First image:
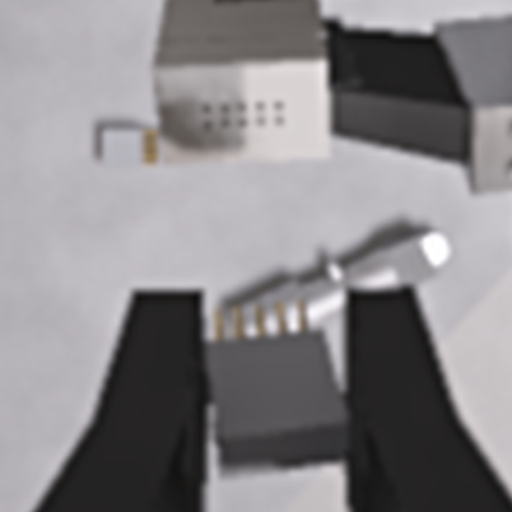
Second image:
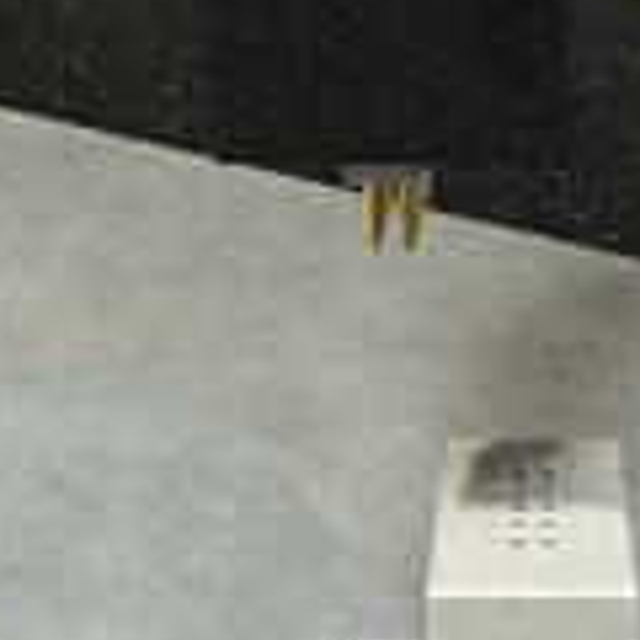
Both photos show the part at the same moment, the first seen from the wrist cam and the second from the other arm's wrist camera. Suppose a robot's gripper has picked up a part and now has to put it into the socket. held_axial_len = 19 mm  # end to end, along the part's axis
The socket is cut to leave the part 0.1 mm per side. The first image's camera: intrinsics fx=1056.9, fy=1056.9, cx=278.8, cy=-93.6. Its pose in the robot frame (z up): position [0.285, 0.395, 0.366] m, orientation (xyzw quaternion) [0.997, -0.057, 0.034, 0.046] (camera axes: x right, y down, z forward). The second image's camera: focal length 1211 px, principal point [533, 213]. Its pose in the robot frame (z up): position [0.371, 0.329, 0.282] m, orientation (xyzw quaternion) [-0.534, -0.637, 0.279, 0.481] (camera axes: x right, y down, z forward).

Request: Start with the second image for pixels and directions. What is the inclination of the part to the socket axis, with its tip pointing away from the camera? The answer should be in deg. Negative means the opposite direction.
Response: 8.1
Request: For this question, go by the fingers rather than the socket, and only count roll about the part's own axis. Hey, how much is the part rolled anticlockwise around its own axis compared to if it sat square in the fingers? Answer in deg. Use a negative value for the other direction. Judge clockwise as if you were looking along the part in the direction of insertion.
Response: 0.1
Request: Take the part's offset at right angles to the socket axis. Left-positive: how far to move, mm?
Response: -10.3 mm
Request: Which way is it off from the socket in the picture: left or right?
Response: Left
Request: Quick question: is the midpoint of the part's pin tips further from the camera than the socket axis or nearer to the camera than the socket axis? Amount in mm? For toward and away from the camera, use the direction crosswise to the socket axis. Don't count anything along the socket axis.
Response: Nearer, 1.4 mm
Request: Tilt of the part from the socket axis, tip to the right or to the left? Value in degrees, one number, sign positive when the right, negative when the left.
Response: -0.2
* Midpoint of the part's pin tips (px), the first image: [259, 315]
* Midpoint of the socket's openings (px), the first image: [242, 115]
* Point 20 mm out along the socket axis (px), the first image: [238, 209]
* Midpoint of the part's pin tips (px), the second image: [401, 215]
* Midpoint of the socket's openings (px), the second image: [533, 506]
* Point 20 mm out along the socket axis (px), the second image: [533, 291]
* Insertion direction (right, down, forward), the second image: [0.00, 0.95, 0.32]
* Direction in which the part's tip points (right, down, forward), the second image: [-0.01, 0.89, 0.45]
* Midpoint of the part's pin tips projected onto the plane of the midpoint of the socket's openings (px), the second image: [413, 519]
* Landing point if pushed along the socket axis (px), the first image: [260, 173]
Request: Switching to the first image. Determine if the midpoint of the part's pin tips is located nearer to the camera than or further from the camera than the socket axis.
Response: Further
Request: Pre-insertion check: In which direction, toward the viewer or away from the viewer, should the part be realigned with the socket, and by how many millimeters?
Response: Toward the viewer, 10.0 mm
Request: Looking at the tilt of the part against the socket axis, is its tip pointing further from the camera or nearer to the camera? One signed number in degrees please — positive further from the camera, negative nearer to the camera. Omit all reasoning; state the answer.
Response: 1.3
